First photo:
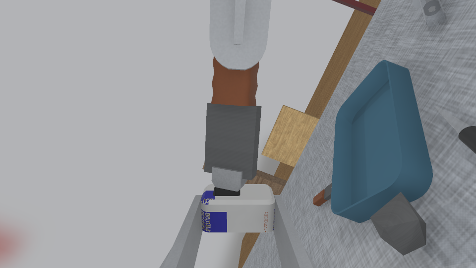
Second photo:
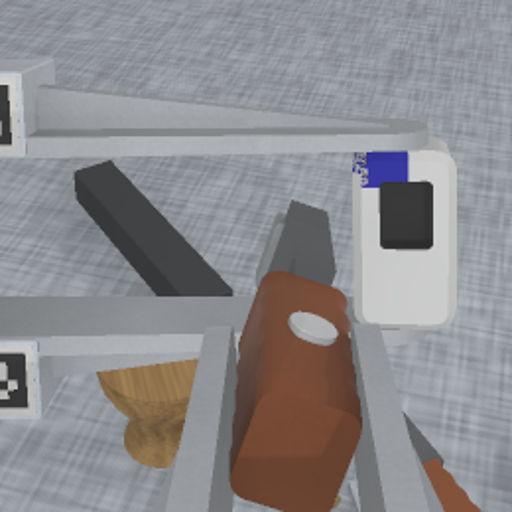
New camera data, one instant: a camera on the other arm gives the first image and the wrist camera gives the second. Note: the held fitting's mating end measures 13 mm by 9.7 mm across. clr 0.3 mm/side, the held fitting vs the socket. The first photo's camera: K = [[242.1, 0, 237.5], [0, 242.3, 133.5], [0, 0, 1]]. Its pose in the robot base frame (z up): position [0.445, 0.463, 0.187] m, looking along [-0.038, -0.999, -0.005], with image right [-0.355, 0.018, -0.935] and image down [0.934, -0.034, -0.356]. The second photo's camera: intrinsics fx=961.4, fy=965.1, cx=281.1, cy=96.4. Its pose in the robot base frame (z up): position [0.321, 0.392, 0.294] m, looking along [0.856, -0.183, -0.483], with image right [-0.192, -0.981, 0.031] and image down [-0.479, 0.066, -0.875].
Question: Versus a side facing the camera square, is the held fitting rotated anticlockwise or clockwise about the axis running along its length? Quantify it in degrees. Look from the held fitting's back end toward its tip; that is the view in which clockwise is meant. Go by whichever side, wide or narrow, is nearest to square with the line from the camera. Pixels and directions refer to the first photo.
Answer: Clockwise, 20.9 degrees
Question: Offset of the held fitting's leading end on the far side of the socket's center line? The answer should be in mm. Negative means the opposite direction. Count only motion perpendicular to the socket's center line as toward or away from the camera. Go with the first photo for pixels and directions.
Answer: -22.4
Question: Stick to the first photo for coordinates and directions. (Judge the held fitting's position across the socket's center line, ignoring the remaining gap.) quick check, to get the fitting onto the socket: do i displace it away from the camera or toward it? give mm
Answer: away from the camera, 22.4 mm
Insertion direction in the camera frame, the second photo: [0.08, -0.15, 0.99]
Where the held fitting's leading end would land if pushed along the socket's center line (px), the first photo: (229, 214)
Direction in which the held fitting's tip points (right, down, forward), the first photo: [-0.06, 0.99, 0.16]
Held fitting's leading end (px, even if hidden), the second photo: (290, 246)
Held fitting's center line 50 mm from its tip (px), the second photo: (293, 375)
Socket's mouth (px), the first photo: (226, 191)
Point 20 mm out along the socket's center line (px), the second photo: (411, 245)
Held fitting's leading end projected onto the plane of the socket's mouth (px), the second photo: (295, 226)
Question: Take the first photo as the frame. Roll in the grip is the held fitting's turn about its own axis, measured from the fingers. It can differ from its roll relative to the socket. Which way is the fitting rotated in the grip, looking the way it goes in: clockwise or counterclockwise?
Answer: clockwise
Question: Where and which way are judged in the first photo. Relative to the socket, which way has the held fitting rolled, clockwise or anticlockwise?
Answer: Clockwise
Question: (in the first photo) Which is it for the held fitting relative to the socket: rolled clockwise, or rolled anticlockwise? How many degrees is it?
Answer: Clockwise, 20.3 degrees
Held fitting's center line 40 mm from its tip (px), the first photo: (234, 90)
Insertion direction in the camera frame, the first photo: [0.00, 0.97, 0.24]
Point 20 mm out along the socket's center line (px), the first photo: (226, 154)
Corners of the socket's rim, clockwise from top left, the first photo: (214, 186), (239, 186), (239, 195), (213, 195)
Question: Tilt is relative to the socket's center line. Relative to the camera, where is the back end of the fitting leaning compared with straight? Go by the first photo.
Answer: Away from the camera
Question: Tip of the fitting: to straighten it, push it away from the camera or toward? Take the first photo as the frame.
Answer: Away
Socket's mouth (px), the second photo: (406, 215)
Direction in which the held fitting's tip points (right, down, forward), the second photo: [0.00, -0.20, 0.98]
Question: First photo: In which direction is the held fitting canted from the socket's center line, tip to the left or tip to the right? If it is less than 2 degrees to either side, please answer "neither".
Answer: Left
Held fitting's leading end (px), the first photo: (229, 186)
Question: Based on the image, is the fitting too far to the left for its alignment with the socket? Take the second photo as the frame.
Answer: Yes
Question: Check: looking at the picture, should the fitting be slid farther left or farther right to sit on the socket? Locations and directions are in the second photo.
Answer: Farther right
